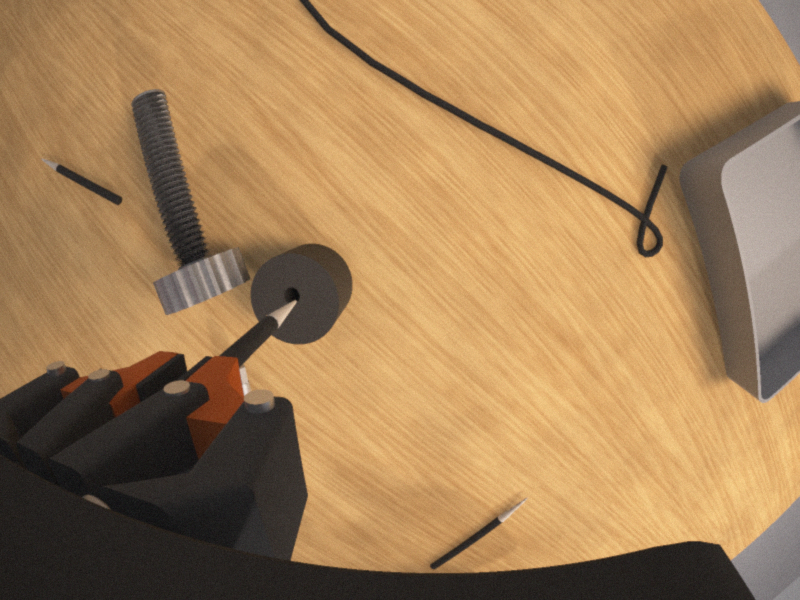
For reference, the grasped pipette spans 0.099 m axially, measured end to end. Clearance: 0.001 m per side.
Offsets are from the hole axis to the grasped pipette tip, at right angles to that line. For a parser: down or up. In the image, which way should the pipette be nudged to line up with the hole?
down
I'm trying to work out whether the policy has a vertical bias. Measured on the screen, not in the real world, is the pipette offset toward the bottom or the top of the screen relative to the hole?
Top
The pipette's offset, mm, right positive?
9.1 mm
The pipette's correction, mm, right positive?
-9.1 mm
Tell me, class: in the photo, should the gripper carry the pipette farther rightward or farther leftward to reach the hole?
It should carry it farther leftward.
